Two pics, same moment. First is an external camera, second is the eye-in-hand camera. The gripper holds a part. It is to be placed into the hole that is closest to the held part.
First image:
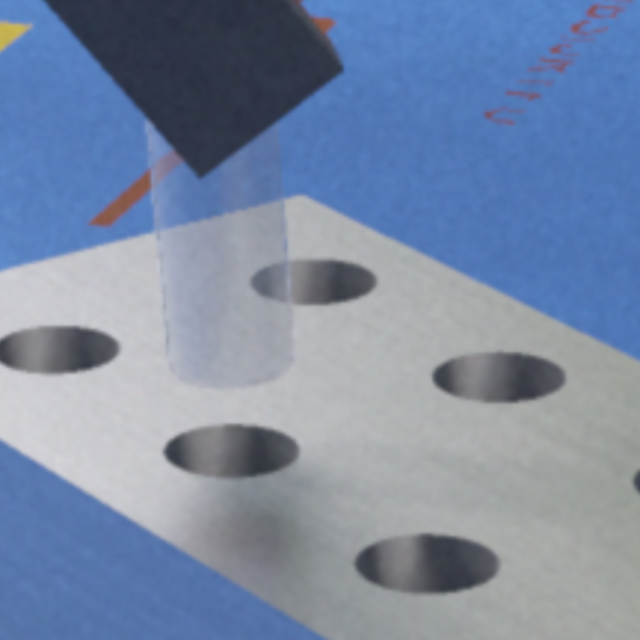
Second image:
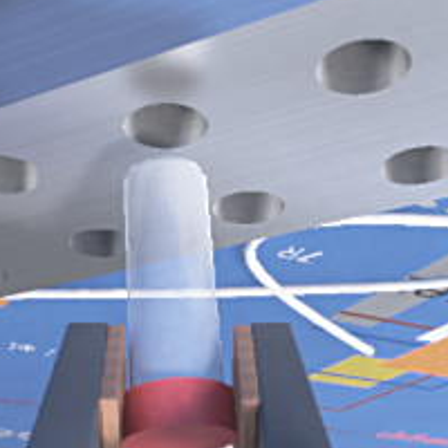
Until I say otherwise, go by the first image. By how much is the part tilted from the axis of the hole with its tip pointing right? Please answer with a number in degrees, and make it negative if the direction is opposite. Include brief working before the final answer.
Tip at (232, 368)
10 mm back along its center line: (223, 267)
If it were straight, that would be at (229, 268)
The difference has a component of 5.9 px left
At about 10.95 px/mm, that's 5.9 / 10.95 = 0.5 mm
Its back end leans asin(0.5 / 10) = 3° that way, so its tip points right
So: 3
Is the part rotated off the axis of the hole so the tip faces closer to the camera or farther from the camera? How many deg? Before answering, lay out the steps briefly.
If it were straight, the part would be seen about 67° from end-on
It's seen about 70° from end-on
Its back end leans 70 - 67 = 3° farther from the camera, so its tip points closer to the camera
So: closer, 3°
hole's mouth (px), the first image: (231, 450)
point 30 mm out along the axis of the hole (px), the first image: (224, 149)
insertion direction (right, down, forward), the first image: [0.07, 0.94, 0.32]
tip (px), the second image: (164, 176)
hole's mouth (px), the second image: (166, 126)
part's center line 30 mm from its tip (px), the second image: (176, 375)
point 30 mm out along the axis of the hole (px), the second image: (167, 316)
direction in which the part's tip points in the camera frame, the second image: [-0.06, -0.85, 0.53]
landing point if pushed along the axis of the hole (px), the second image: (164, 127)
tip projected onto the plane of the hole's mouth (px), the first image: (234, 451)
